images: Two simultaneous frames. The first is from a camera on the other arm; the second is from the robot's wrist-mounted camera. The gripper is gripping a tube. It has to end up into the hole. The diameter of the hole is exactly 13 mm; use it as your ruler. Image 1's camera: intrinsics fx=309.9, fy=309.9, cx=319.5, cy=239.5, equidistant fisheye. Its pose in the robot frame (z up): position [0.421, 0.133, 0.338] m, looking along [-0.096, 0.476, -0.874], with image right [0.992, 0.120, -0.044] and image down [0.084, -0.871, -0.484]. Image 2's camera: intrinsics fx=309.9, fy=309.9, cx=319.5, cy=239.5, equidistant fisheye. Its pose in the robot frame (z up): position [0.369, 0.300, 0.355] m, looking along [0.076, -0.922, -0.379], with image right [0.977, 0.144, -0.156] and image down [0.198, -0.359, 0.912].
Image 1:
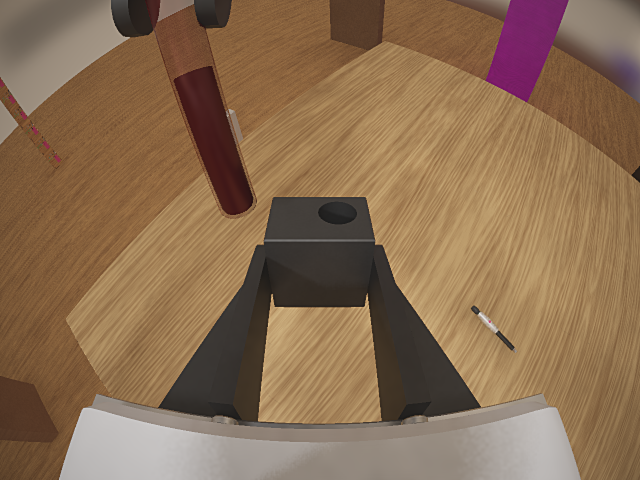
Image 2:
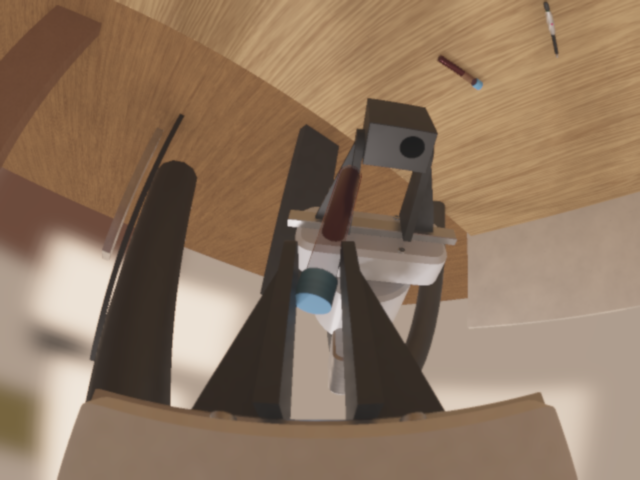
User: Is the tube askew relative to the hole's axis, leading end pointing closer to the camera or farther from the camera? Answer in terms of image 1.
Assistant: farther
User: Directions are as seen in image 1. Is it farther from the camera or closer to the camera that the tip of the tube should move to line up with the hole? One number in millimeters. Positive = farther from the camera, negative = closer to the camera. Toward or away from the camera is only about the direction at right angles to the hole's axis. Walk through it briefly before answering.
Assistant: Image 1: leading end at (239,207), hole at (337,212)
Image 2: leading end at (350,173), hole at (412,147)
Let g be the gap along the axis, d the offset away from image 1's camera, and s the offset to the right in image 1
s ≈ -30.1 mm
In image 1 it looks 0.4 mm out along the axis: 0.81 g + 0.57 d + 0.1 s = 0.4
In image 2 it looks 4.3 mm out along the axis: 0.52 g - 0.8 d + 0.31 s = 4.3
Solving: g = 11.1 mm, d = -9.8 mm
=> 9.8
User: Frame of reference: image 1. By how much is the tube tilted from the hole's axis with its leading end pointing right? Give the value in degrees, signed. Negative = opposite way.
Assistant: 9
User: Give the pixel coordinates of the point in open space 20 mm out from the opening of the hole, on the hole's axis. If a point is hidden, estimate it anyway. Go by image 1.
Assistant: (339,158)
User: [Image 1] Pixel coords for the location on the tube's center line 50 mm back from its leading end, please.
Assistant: (180,32)
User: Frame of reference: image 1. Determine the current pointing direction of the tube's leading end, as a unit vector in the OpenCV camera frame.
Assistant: [0.15, 0.72, 0.68]
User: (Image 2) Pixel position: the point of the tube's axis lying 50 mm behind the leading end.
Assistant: (327,253)
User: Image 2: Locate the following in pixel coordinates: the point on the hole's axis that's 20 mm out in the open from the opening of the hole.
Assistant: (418,170)
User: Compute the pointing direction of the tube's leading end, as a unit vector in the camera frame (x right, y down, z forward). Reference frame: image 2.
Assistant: [0.24, -0.74, 0.63]
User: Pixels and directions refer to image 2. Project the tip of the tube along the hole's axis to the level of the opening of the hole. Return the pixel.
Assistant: (351,161)
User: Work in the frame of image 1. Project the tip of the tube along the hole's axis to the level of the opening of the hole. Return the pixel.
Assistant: (245,237)
